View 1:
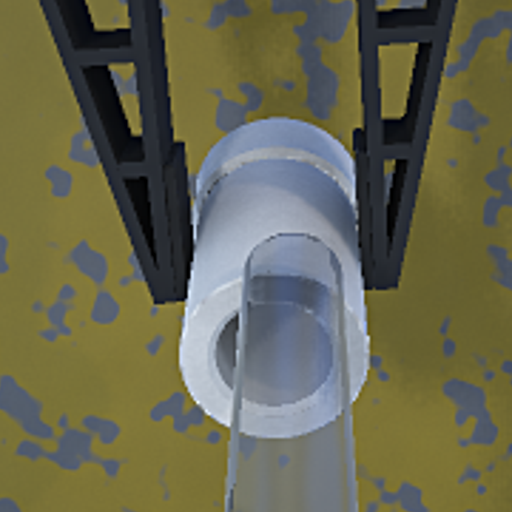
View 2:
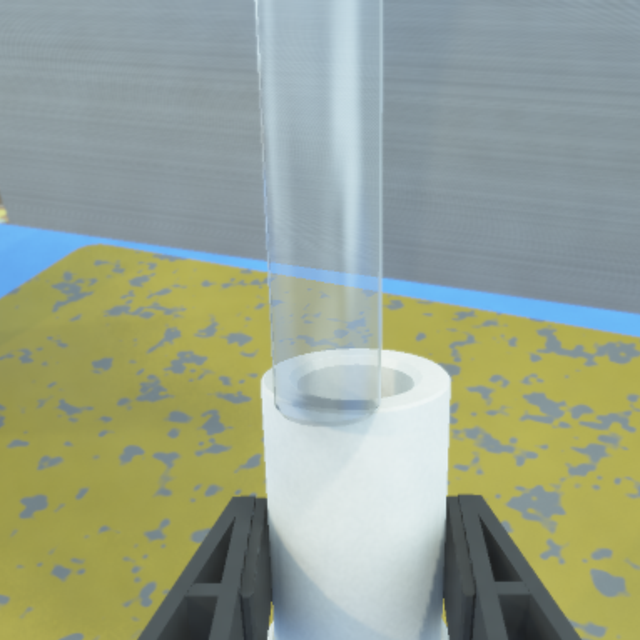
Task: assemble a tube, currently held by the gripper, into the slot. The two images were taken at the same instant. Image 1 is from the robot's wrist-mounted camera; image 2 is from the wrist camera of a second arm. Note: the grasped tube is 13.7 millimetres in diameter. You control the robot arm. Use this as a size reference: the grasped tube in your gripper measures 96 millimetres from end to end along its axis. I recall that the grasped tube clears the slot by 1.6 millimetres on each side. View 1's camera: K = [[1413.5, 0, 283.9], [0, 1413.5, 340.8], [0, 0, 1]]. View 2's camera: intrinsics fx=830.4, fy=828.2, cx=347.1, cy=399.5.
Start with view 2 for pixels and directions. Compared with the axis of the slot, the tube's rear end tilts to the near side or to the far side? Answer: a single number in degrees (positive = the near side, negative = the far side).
0.0

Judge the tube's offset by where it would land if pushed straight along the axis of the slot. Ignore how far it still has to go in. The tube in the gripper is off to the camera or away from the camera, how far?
To the camera, 13 mm.

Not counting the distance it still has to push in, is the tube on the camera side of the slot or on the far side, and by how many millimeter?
On the camera side, 13 mm.

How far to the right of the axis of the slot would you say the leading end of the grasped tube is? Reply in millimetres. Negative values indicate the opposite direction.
-4

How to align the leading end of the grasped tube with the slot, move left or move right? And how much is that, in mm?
Right, 4 mm
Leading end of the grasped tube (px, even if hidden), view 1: (292, 275)
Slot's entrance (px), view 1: (274, 359)
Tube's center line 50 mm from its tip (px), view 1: (291, 479)
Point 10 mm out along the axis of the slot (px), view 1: (273, 395)
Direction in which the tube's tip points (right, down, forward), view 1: [0.01, -0.47, 0.88]
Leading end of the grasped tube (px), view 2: (327, 408)
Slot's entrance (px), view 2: (355, 376)
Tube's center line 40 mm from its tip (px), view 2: (320, 74)
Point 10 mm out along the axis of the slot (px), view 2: (355, 308)
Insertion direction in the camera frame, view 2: [0.01, 0.93, 0.36]
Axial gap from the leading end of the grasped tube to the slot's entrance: 0 mm
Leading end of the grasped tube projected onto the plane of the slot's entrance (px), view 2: (327, 410)
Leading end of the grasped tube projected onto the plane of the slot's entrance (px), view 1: (292, 274)

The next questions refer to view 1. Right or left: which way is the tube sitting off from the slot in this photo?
right

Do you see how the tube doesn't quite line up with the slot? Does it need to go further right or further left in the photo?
It needs to go further left.
